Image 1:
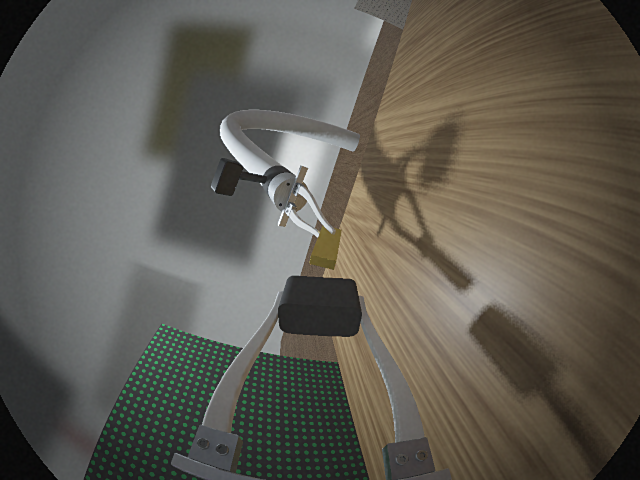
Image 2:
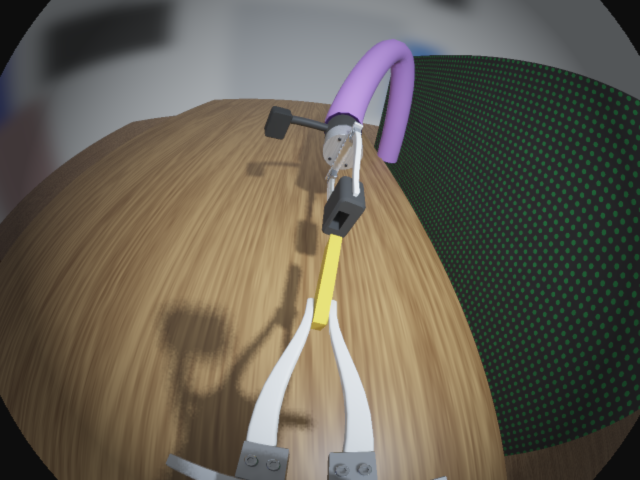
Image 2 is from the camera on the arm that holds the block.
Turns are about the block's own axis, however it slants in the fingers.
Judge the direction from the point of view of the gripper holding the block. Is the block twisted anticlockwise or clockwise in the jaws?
Clockwise
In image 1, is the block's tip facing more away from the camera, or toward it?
Toward
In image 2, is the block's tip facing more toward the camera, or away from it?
Away
